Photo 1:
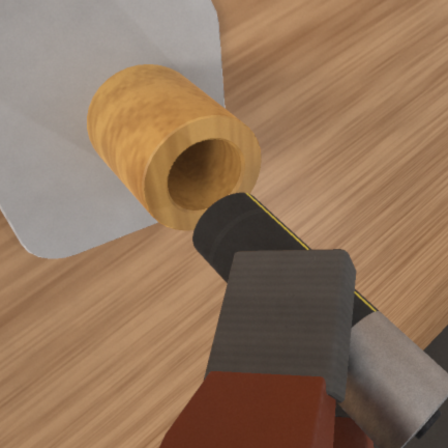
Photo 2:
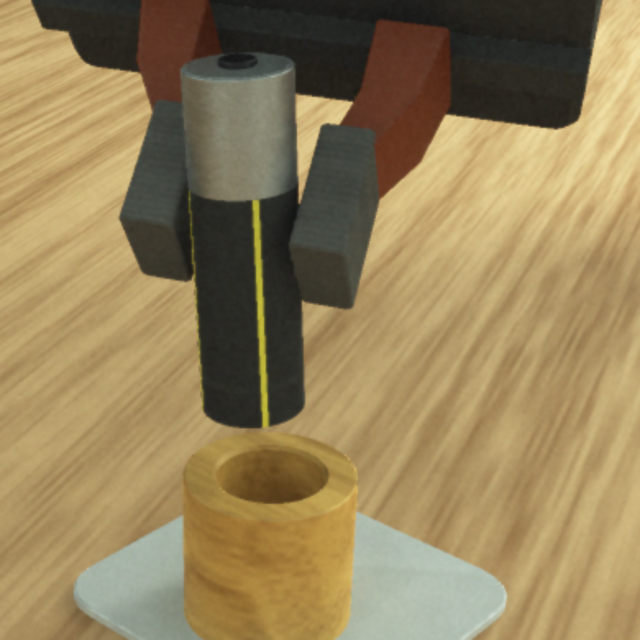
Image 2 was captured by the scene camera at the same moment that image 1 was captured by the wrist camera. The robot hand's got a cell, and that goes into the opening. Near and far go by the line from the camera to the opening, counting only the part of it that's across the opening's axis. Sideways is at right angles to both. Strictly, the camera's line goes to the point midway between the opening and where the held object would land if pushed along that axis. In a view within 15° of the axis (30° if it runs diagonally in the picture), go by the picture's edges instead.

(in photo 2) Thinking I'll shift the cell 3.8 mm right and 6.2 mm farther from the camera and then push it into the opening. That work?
Not yet. That move goes the wrong way. Swing the cell's tail end 4 deg right, pivoting on its tip. Shift the cell 3.8 mm right and 6.2 mm closer to the camera. Then guide it straight in.
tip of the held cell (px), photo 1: (227, 224)
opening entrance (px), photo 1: (208, 177)
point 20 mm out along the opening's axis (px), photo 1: (250, 218)
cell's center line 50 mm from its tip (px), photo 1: (357, 354)
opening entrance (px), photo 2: (270, 473)
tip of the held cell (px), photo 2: (253, 405)
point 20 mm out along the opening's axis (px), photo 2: (273, 385)
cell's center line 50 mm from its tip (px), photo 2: (242, 169)
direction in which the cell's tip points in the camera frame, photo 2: [0.05, 0.90, 0.43]
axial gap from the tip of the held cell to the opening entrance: 12.1 mm
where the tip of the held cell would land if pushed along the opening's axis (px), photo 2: (252, 457)
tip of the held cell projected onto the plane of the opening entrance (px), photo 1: (203, 200)

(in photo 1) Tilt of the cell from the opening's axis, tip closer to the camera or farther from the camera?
closer
